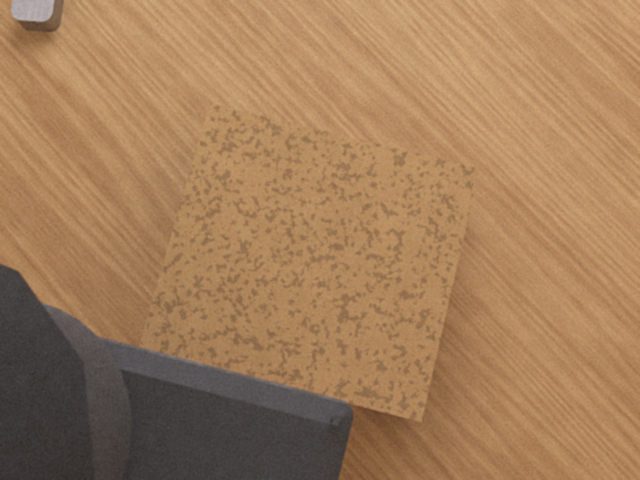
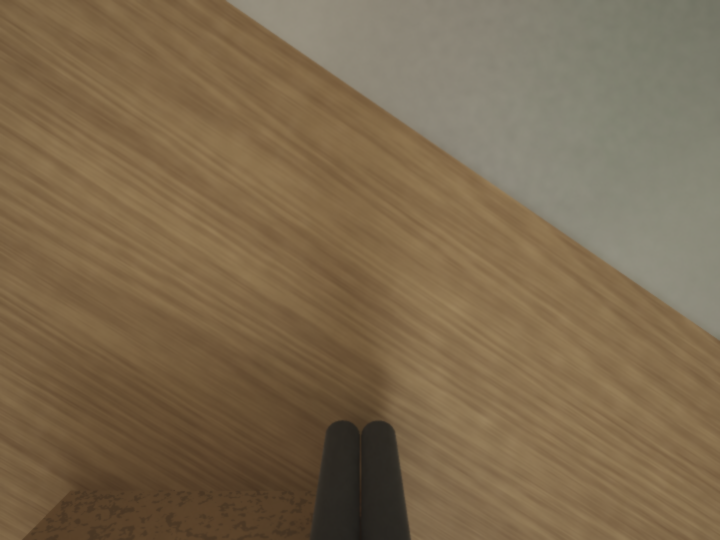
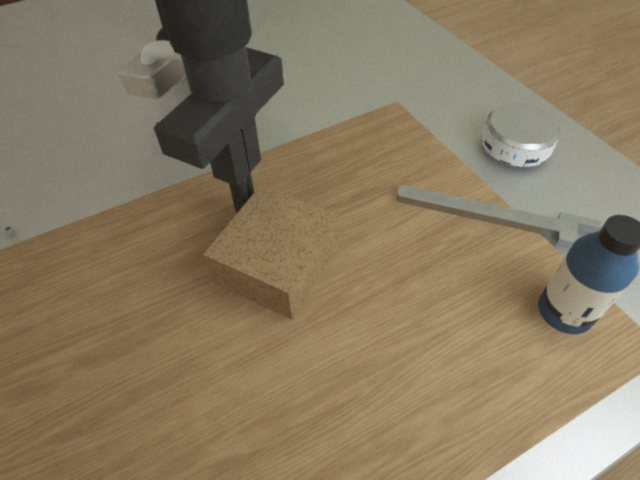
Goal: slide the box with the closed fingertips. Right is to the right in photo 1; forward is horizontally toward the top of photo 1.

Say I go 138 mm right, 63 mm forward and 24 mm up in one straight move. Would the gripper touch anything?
Yes.
